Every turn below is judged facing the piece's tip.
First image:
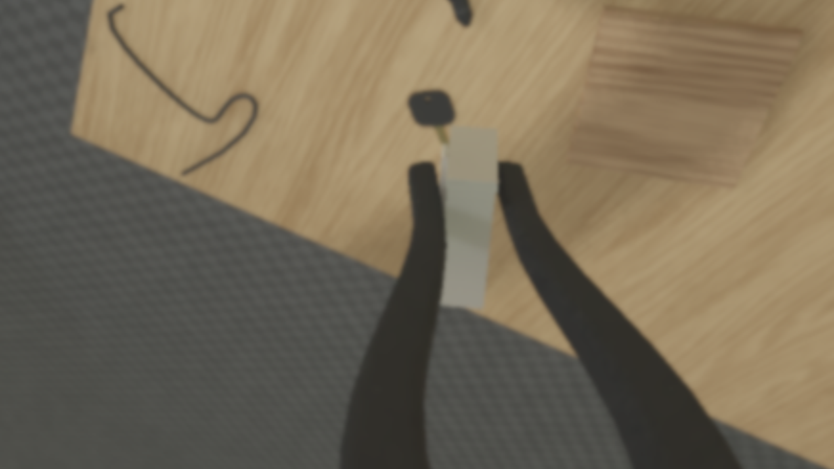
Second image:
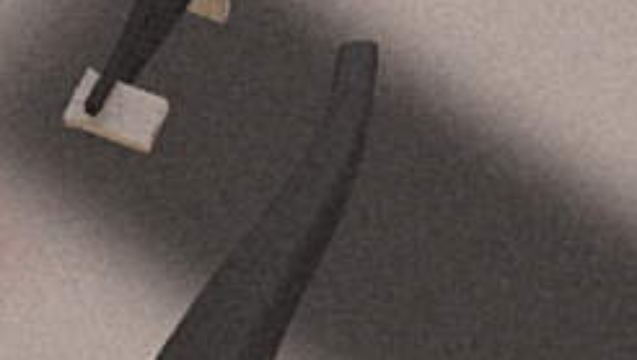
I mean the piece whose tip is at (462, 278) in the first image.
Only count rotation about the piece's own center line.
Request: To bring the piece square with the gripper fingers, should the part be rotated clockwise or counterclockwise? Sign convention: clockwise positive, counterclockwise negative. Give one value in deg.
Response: 9
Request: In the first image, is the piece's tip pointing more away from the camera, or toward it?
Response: away
